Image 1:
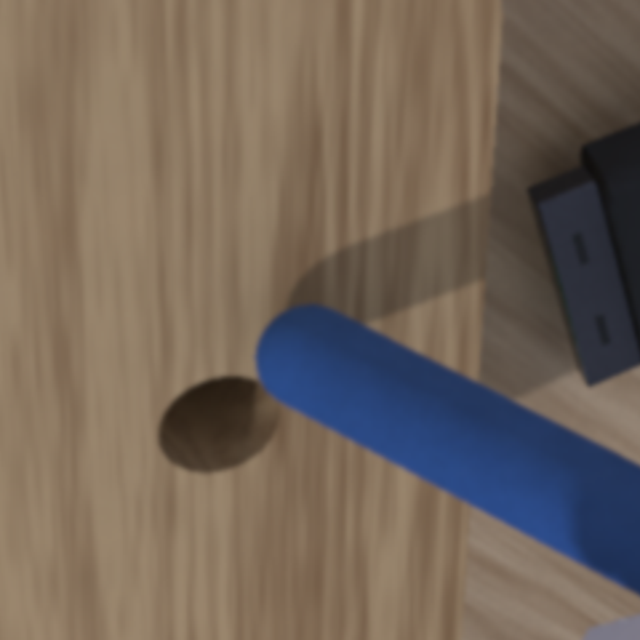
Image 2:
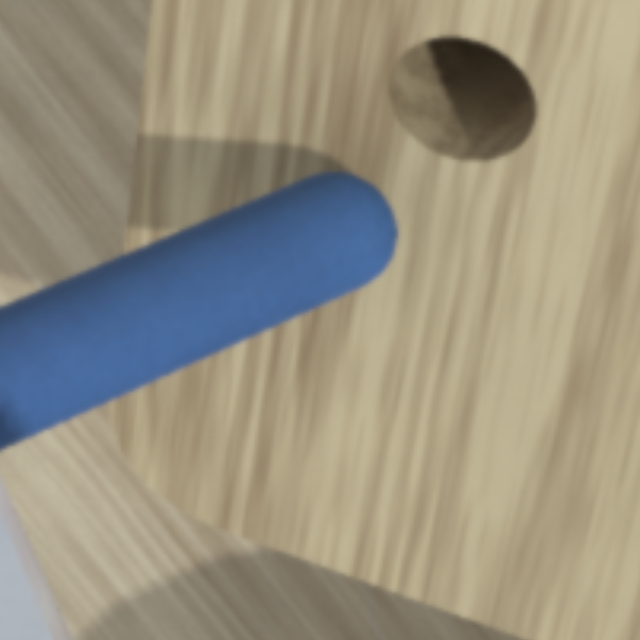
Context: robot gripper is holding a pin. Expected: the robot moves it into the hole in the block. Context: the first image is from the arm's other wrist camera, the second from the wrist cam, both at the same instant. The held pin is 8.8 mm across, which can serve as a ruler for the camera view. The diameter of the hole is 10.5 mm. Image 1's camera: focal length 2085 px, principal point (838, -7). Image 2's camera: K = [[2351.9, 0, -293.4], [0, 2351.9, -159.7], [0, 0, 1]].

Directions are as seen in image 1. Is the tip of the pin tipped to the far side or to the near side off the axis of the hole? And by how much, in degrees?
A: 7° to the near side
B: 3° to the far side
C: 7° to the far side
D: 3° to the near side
A
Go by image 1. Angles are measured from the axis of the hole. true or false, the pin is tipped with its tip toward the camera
true
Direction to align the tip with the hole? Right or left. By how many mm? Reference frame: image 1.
left, 6.5 mm
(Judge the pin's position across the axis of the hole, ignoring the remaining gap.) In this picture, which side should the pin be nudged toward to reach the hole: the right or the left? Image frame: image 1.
It should be nudged toward the left.
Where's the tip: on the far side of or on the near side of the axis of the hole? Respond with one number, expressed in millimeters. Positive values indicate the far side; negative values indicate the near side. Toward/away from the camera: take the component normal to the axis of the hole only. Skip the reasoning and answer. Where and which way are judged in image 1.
-8.9
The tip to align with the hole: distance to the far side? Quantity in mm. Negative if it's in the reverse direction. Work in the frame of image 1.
+8.9
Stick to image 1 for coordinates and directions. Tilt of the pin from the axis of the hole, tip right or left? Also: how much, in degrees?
left, 32°
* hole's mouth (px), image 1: (219, 424)
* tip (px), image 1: (271, 337)
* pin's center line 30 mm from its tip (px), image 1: (546, 480)
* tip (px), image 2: (379, 212)
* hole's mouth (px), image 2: (461, 99)
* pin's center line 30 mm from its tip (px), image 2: (55, 353)
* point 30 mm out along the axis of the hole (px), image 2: (354, 344)
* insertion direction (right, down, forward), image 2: [0.47, -0.43, 0.77]
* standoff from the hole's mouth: 2.2 mm
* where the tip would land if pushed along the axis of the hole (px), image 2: (386, 196)
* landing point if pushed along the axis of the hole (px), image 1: (266, 322)
